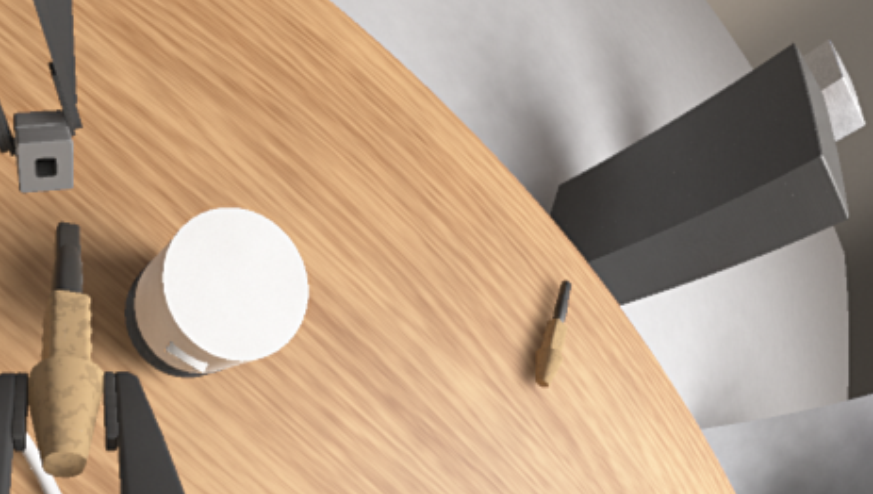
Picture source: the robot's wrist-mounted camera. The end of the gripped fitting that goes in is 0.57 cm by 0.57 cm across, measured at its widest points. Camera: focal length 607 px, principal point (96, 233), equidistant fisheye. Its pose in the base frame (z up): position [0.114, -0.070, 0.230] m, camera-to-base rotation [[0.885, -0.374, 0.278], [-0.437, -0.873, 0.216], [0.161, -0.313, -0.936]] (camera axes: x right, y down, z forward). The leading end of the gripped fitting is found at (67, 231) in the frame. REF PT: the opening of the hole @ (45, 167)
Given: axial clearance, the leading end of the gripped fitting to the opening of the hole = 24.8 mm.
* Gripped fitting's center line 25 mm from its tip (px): (66, 300)
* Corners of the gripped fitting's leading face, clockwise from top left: (58, 220), (81, 224), (76, 242), (53, 238)
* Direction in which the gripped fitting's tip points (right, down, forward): [-0.03, -0.60, 0.80]
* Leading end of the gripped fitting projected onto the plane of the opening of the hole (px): (56, 182)
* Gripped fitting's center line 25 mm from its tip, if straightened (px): (82, 296)
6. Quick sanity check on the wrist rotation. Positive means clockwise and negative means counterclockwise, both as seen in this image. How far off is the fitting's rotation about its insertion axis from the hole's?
13°
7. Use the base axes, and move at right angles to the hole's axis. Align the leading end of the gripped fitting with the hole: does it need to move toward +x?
No
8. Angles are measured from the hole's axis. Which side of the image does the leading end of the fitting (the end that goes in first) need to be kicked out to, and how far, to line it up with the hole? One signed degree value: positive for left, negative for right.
8°
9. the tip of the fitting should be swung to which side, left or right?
left
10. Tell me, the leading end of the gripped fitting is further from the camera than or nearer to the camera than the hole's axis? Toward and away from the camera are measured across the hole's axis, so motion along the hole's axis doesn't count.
Further
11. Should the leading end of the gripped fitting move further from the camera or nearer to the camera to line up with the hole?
Nearer
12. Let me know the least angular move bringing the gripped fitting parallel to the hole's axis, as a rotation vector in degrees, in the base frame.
[-1, 6, 6]
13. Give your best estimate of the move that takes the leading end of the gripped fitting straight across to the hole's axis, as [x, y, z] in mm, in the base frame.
[-1.8, 4.0, 3.9]
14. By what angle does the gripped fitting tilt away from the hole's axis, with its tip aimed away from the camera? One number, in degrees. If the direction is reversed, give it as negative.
-1
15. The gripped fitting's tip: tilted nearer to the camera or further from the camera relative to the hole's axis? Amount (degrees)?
1° nearer
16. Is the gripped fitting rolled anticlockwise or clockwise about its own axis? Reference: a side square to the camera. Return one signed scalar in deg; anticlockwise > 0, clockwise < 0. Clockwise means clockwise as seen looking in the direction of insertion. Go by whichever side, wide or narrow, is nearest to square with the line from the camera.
-11
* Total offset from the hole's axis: 5.8 mm
